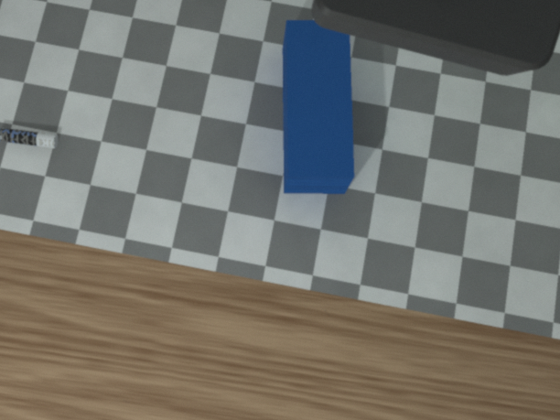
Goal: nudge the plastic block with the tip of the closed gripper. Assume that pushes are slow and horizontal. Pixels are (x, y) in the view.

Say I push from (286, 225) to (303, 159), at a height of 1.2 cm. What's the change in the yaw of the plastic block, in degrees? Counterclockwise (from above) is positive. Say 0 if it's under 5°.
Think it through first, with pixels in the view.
In the view, it goes mostly up.
The center of mass is at (316, 108). Projected to the push's height, it's at (314, 113).
The push's line passes through the center of mass.
Pushing up, through the center of mass, slides it with almost no turn.
Answer: 0
